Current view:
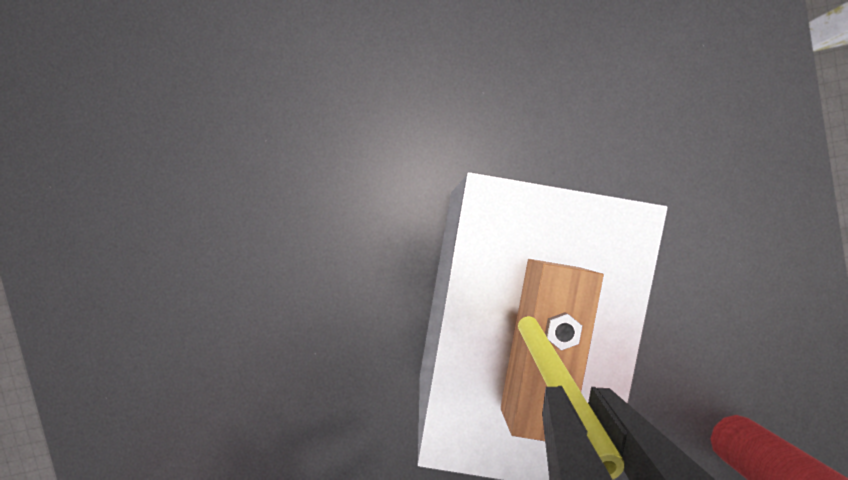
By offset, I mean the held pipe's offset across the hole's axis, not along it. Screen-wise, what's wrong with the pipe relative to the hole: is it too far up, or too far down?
It's too far up on the screen.
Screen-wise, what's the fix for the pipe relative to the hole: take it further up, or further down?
Take it further down on the screen.
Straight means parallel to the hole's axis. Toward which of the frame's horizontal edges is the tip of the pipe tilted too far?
Toward the top edge
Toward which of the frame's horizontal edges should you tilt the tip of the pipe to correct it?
Toward the bottom edge
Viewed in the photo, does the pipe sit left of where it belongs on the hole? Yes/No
Yes
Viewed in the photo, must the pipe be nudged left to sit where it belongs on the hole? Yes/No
No
